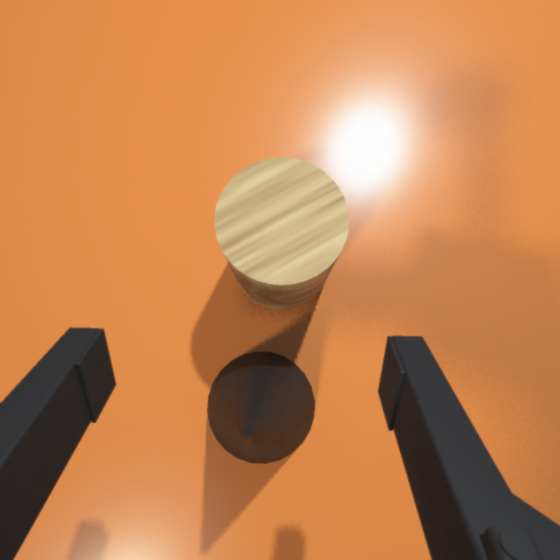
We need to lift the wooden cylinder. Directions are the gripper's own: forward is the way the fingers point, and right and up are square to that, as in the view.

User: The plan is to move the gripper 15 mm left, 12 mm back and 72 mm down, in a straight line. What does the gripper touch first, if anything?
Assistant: Nothing
